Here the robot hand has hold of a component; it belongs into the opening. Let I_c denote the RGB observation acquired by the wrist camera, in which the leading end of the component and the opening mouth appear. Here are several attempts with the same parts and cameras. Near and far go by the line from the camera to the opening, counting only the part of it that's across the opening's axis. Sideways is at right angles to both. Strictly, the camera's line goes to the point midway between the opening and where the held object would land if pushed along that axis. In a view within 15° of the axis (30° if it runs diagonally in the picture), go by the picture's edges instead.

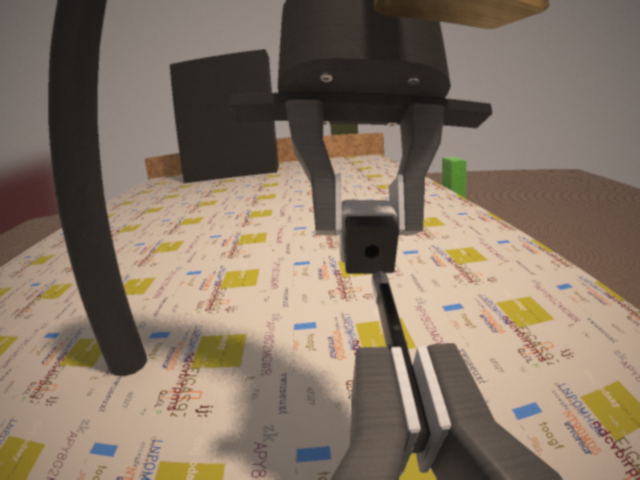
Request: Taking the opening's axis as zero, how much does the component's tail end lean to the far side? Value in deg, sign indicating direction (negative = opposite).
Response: 0
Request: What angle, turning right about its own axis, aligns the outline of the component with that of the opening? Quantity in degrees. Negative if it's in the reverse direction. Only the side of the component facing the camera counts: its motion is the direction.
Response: 0
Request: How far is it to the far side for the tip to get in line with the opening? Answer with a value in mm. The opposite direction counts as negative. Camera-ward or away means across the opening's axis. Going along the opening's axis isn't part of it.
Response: 0.0

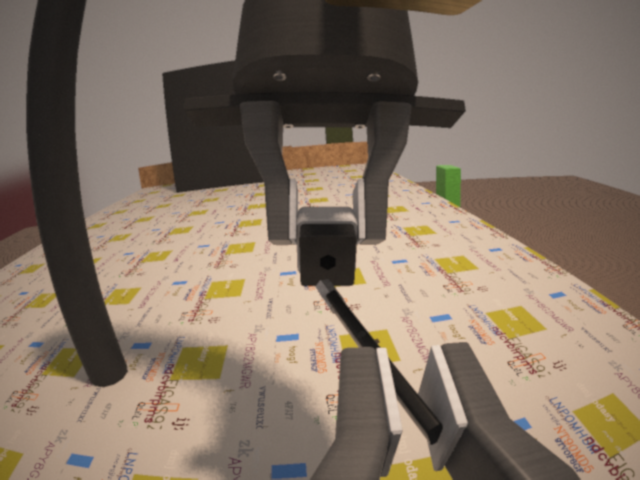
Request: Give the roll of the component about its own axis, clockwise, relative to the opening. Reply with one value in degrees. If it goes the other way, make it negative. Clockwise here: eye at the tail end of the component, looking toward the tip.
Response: -22
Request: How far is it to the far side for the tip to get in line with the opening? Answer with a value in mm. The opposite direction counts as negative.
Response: -3.0

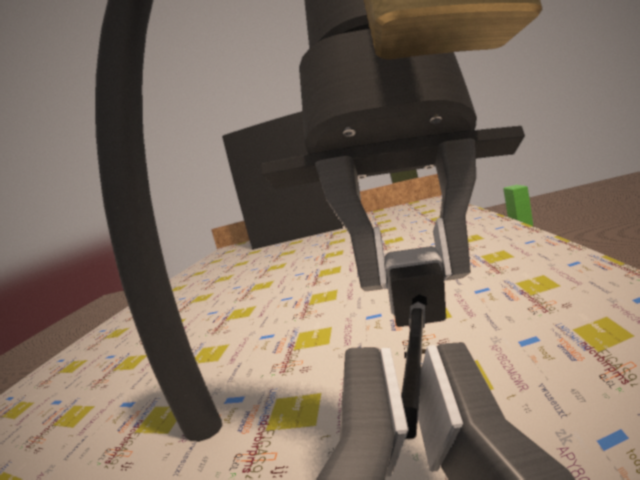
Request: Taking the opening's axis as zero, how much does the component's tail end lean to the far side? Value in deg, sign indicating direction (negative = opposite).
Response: -10
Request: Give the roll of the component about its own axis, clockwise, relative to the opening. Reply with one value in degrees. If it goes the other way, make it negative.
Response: 4

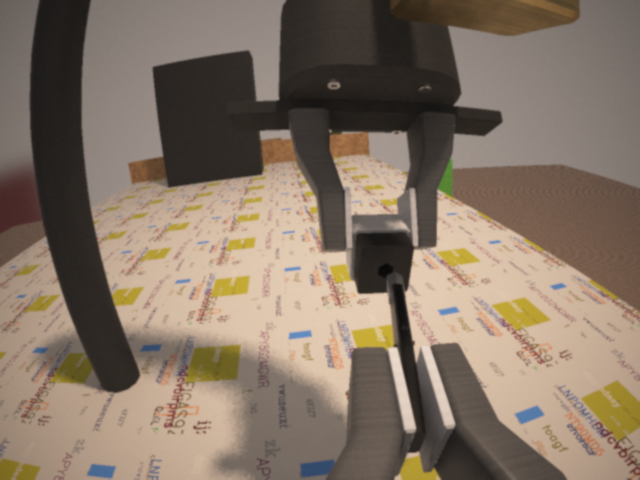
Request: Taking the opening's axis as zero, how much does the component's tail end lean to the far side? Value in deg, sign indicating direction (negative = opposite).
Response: -4
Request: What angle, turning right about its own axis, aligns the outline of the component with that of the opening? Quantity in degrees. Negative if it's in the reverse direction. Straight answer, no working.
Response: 0
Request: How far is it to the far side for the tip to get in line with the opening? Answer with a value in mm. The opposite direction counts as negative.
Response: 1.4

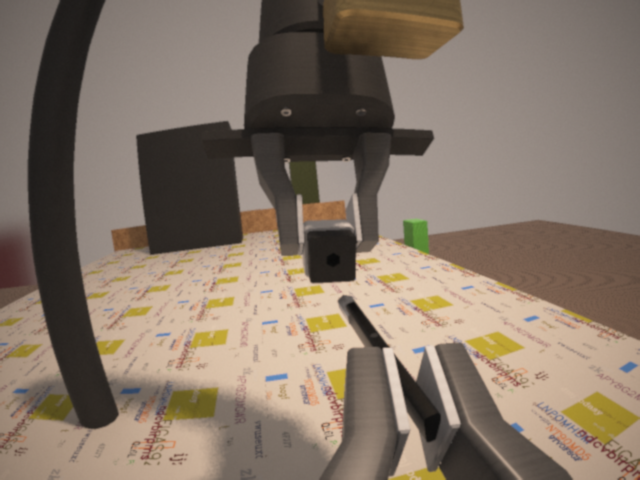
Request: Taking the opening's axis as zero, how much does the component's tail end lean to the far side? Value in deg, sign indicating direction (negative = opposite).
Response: 3
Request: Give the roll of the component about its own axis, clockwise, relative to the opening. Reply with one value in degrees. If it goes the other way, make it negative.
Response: -14
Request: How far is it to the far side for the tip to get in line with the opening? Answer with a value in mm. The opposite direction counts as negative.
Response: -4.6

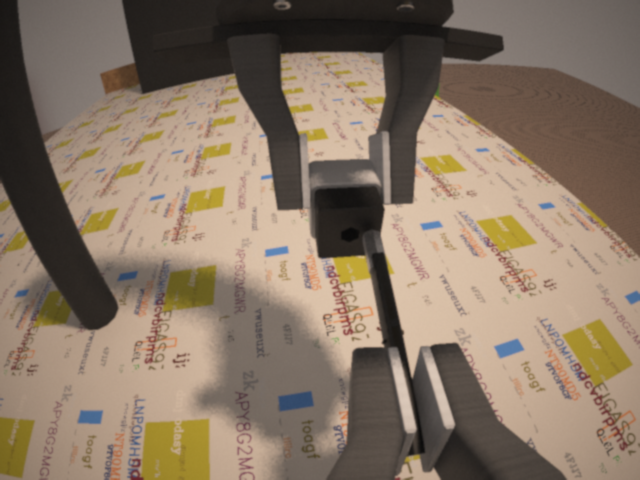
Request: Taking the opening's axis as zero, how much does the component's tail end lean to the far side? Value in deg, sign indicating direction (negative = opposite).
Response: 8
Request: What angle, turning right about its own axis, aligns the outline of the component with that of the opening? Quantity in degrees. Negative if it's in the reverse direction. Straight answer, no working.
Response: 0

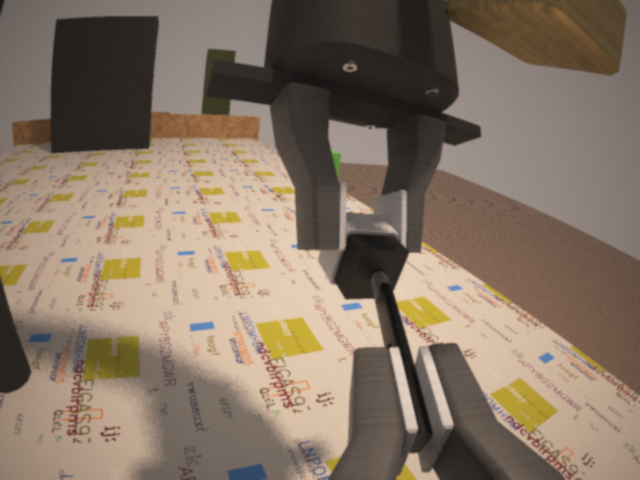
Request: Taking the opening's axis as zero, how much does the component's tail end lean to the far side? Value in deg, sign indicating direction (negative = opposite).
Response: -15
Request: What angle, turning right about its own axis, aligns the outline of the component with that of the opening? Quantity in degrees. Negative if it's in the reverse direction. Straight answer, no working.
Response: 2
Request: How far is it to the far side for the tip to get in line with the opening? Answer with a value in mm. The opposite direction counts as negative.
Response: 0.0

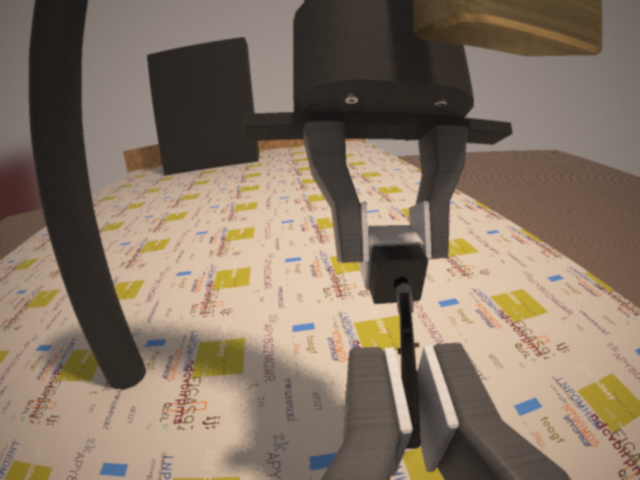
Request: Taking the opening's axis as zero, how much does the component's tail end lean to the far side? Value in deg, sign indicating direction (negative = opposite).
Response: -14
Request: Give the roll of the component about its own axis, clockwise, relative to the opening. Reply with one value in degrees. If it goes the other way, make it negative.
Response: -12
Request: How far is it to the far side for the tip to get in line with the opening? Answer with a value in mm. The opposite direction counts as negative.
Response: 4.9
